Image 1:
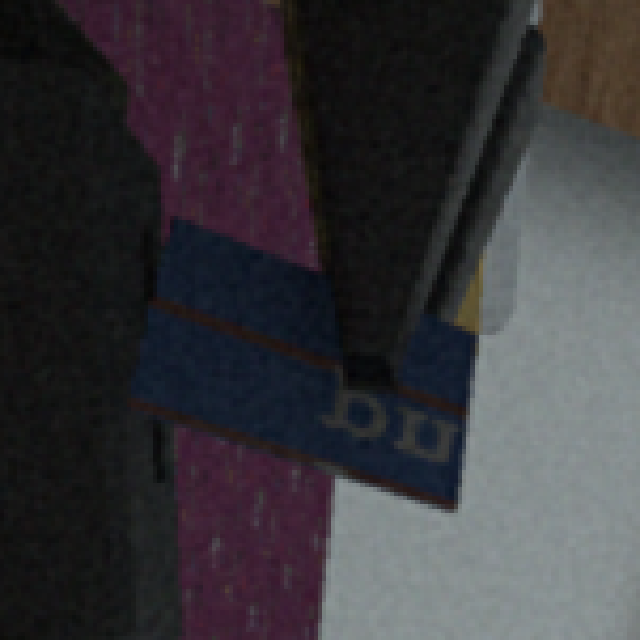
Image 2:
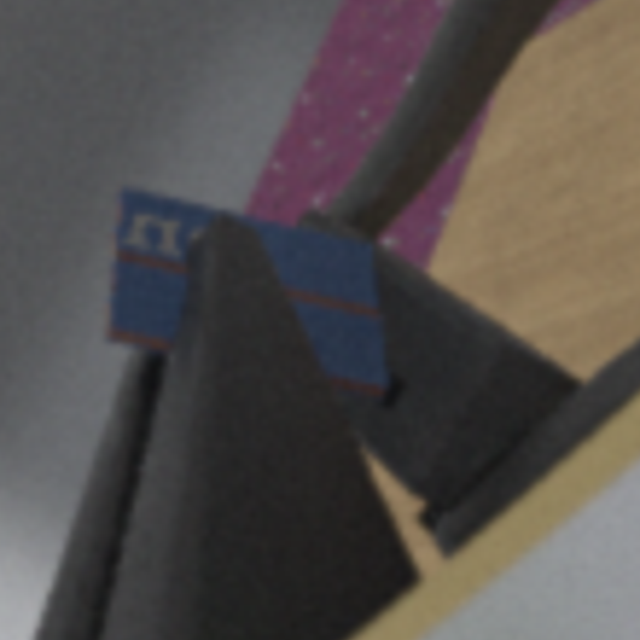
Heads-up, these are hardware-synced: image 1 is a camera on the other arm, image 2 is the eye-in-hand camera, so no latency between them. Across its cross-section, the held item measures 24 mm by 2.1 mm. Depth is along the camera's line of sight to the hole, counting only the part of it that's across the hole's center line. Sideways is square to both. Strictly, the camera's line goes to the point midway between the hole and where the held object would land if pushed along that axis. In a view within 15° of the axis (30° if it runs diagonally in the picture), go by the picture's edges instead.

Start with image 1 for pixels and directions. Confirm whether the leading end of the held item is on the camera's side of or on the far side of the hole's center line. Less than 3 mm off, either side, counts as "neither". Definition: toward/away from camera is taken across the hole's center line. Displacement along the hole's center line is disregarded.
Camera's side

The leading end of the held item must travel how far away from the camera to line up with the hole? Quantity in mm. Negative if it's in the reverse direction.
5.0

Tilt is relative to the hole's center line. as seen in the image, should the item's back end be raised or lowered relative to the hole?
it should be raised.

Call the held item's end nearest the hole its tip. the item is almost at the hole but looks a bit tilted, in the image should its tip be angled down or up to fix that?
its tip should be angled down.

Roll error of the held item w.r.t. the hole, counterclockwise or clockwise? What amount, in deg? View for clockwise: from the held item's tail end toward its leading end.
29 degrees clockwise

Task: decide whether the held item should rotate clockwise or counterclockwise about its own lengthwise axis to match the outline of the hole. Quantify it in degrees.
29 degrees counterclockwise
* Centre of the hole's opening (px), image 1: [153, 356]
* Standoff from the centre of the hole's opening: 1.5 mm
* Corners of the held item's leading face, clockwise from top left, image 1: [172, 214], [170, 229], [127, 409], [128, 395]
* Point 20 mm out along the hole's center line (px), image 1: [353, 373]
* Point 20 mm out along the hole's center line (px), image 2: [217, 294]

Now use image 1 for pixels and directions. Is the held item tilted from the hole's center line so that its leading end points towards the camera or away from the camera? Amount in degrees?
11 degrees towards

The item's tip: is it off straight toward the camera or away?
Toward, by 11°.
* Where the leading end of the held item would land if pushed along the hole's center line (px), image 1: [133, 307]
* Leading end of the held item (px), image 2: [377, 318]
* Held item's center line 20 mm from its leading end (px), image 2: [215, 282]
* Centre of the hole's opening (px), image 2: [350, 356]
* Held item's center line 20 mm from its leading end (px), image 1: [356, 382]
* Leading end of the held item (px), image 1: [150, 309]
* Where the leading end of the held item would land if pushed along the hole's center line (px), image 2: [386, 323]

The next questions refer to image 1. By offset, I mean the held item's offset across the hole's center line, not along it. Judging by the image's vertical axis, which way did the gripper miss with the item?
Up
